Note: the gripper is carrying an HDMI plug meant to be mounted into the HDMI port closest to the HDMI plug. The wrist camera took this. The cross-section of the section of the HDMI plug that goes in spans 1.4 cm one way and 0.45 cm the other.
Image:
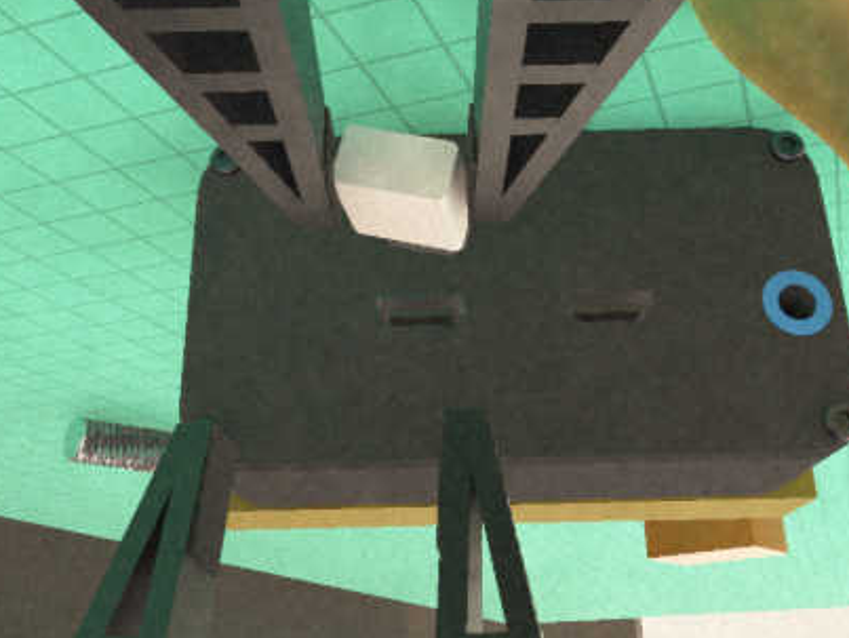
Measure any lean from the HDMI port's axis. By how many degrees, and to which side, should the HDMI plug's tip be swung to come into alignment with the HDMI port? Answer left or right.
7 degrees, left

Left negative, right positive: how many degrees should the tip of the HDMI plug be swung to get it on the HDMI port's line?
-7°

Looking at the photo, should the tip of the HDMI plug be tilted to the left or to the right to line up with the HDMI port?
To the left.

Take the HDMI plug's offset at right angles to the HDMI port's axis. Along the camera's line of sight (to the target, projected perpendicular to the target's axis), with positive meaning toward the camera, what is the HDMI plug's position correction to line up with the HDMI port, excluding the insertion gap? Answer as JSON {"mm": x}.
{"mm": 4}

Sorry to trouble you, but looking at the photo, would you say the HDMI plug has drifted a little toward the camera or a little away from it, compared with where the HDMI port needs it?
away

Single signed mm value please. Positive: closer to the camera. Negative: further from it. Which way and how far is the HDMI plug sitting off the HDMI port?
-4

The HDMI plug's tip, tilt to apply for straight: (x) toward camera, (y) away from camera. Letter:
x

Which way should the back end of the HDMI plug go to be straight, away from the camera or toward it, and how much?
Away from the camera, 3 degrees.

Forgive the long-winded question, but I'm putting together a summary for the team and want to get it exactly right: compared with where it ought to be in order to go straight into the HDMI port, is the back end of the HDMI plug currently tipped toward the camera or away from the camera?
Toward

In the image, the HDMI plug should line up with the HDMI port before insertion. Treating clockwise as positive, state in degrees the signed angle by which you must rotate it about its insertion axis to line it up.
-15°

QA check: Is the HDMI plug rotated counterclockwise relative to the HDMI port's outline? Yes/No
No

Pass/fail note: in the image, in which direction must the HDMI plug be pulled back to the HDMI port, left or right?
Left

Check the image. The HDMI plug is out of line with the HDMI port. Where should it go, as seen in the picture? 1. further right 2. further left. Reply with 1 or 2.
2

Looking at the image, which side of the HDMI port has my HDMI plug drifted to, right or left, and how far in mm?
Right, 1 mm
